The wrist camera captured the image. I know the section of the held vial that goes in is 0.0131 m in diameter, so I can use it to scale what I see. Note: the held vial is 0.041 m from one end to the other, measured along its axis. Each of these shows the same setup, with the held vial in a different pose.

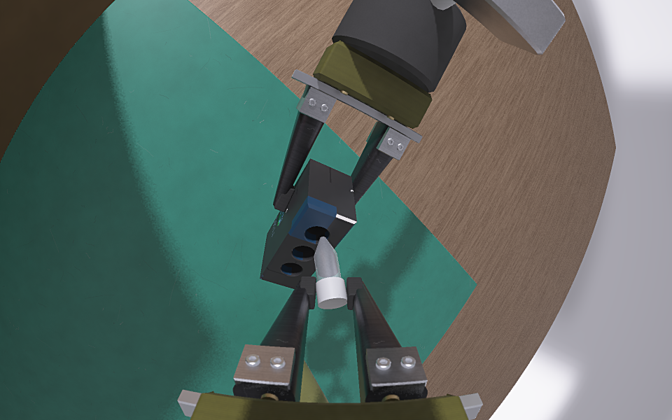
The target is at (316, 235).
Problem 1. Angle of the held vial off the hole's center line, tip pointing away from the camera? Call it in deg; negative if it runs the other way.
-9

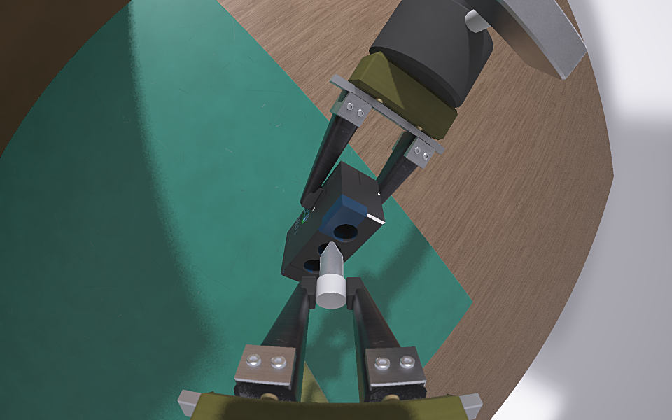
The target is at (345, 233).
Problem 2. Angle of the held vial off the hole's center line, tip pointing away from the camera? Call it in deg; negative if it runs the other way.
0

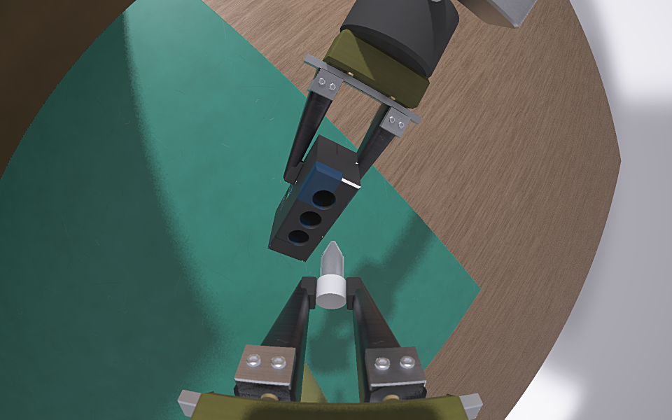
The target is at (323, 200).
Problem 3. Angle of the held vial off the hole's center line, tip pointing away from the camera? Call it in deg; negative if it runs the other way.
-2
